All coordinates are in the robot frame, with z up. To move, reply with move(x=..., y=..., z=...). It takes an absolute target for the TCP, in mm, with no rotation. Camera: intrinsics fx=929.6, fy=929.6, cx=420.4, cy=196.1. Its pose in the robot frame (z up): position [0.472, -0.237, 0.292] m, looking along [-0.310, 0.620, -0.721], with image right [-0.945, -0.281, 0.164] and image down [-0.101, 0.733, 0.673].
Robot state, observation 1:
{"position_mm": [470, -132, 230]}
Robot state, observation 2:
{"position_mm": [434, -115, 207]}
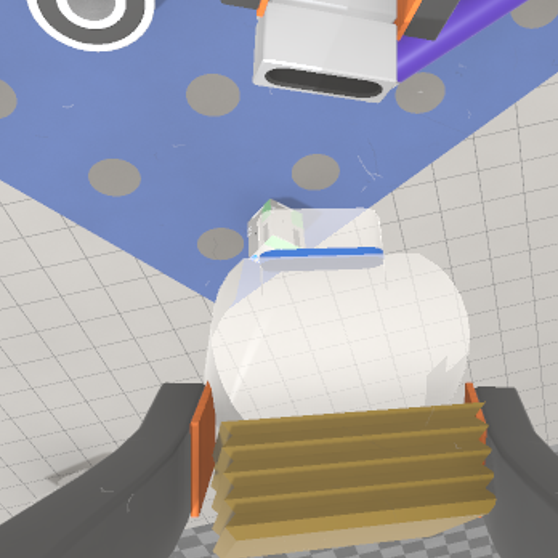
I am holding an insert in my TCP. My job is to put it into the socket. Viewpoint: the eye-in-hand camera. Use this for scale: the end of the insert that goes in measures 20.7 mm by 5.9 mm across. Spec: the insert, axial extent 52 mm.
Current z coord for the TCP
207
